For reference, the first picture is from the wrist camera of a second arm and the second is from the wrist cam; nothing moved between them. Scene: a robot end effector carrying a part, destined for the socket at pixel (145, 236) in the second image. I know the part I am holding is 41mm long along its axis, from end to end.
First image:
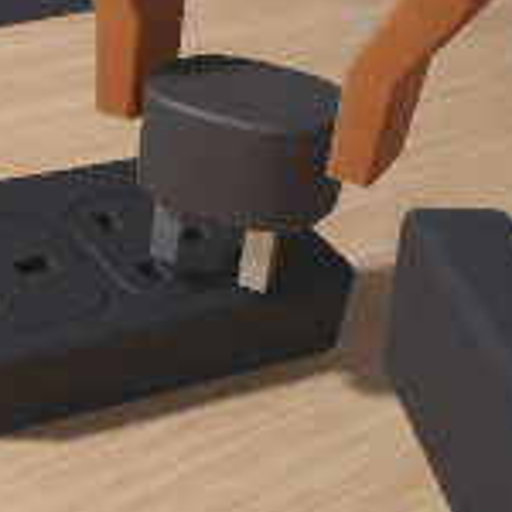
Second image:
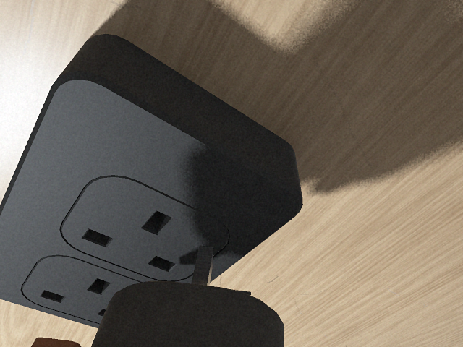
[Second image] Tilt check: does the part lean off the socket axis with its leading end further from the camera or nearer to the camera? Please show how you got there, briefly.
Leading end at (206, 270)
20 mm back along its center line: (194, 335)
If it were straight, that would be at (200, 337)
The difference has a component of 1.5 px nearer to the camera
At about 1.77 px/mm, that's 1.5 / 1.77 = 0.8 mm
Its tail end leans asin(0.8 / 20) = 2° that way, so its leading end points further from the camera
Final answer: further

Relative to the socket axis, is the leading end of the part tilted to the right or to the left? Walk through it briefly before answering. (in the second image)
Leading end at (206, 270)
20 mm back along its center line: (194, 335)
If it were straight, that would be at (200, 337)
The difference has a component of 6.7 px to the left
At about 3.91 px/mm, that's 6.7 / 3.91 = 1.7 mm
Its tail end leans asin(1.7 / 20) = 5° that way, so its leading end points to the right
Final answer: right

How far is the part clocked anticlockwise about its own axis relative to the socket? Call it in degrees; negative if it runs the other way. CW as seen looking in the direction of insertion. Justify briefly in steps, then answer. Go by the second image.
Across its leading end, its midline runs from (159, 264) to (253, 275)
Matched to the socket, that would run from (164, 249) to (243, 289)
So it's rolled about 32° anticlockwise
Final answer: +32

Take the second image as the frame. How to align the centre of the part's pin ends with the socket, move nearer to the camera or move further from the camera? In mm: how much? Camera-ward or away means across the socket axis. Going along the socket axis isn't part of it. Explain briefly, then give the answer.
The second image: leading end at (206, 270), socket at (145, 236)
The first image: leading end at (226, 255), socket at (163, 239)
Let g be the gap along the axis, d the offset away from the second image's camera, and s the offset to the right in the second image
s ≈ 19.3 mm
In the second image it looks 6.1 mm out along the axis: 0.8 g + 0.59 d - 0.06 s = 6.1
In the first image it looks -1.3 mm out along the axis: 0.85 g - 0.46 d - 0.26 s = -1.3
Solving: g = 6.4 mm, d = 3.7 mm
Final answer: 3.7 mm nearer
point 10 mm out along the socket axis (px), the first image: (169, 204)
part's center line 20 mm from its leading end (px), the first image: (237, 177)
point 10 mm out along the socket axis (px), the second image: (138, 265)
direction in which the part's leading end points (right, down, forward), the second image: [0.10, -0.62, 0.78]
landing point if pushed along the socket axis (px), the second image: (207, 252)
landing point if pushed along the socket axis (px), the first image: (221, 278)
